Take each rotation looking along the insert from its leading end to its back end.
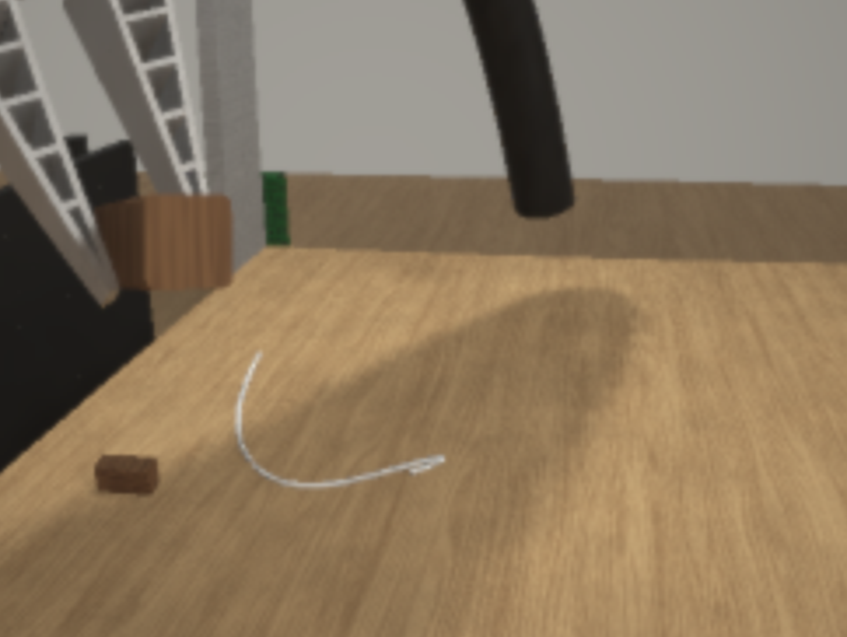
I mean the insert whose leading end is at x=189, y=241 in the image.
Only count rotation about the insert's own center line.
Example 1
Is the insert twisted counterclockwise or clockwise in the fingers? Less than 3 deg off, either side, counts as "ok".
clockwise
